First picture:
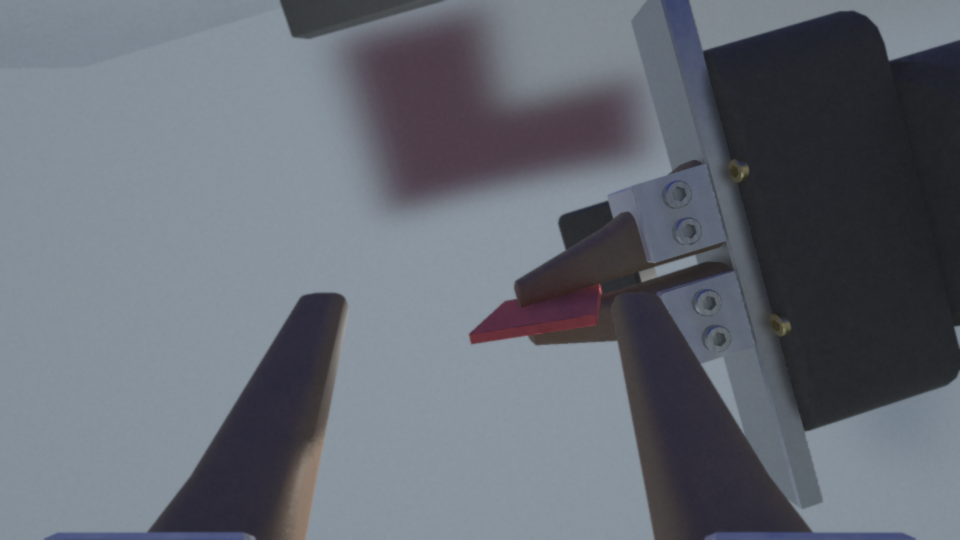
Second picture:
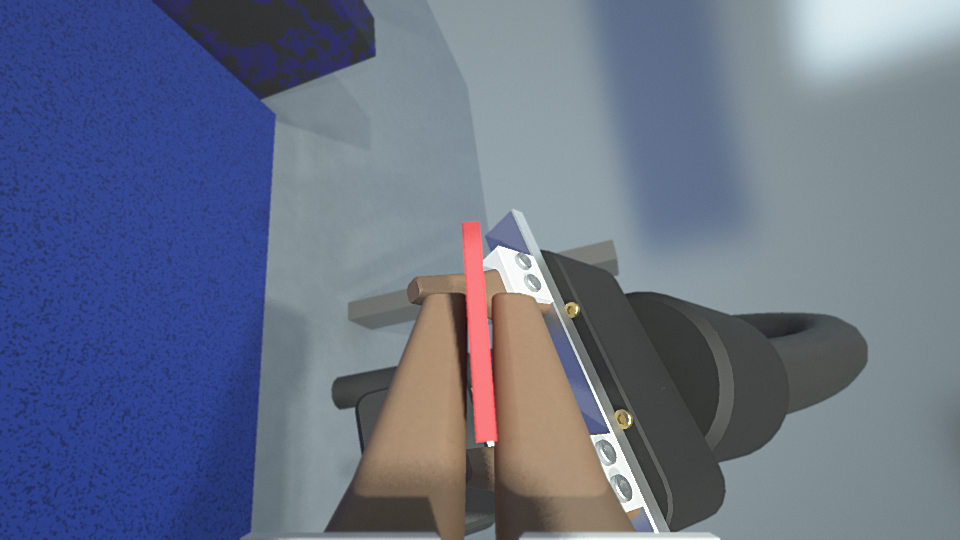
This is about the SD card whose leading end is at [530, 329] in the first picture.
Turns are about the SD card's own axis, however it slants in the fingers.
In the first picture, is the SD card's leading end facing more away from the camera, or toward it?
toward

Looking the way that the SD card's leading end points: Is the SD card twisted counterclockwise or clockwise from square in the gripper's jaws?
counterclockwise

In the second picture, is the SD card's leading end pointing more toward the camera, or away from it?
away
